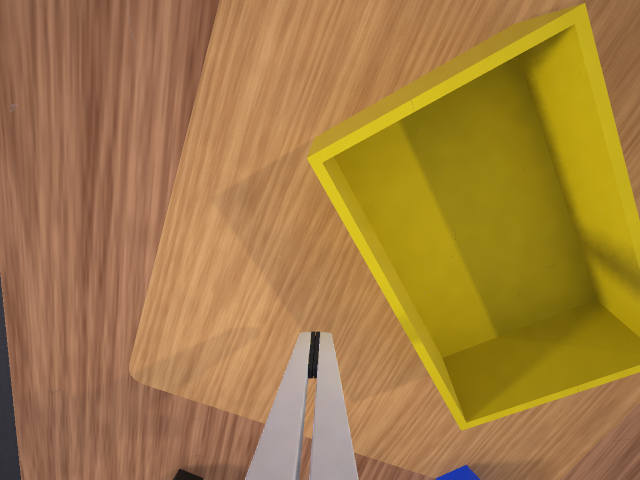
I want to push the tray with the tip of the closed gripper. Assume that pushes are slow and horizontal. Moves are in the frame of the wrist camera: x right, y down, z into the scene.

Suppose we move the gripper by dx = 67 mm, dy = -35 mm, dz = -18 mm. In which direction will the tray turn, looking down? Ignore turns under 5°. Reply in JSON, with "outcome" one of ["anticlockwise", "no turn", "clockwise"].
{"outcome": "no turn"}

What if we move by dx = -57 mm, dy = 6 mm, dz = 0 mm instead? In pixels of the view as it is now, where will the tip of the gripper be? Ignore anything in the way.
[193, 349]

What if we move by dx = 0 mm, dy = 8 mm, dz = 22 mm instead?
[316, 340]
